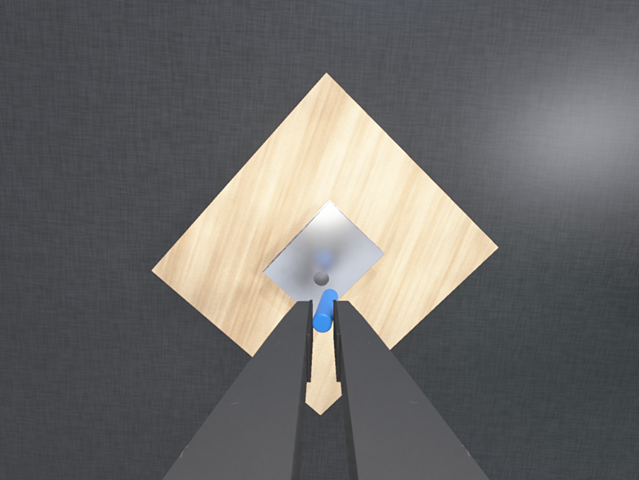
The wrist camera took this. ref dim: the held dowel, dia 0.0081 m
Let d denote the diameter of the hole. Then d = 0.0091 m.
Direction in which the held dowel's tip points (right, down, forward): [0.13, -0.17, 0.98]
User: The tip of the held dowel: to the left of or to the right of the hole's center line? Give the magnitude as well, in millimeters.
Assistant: Right, 4.4 mm
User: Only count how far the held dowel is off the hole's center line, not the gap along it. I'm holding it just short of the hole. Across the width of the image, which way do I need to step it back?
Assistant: To the left.
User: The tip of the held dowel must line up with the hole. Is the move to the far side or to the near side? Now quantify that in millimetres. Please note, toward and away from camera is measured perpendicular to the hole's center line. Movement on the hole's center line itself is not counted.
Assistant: Near side, 0.5 mm
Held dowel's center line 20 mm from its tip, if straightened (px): x=331, y=311
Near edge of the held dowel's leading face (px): x=329, y=289
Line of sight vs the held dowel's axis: 20°
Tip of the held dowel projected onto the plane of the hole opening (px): x=328, y=279
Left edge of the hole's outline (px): x=313, y=279
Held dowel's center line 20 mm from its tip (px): x=325, y=310
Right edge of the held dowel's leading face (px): x=337, y=296
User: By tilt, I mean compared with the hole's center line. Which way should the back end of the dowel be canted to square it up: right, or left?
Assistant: It should be canted right.
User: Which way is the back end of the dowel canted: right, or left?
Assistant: It's canted left.
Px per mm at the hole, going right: 1.7
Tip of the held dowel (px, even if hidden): x=330, y=296
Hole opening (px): x=321, y=279
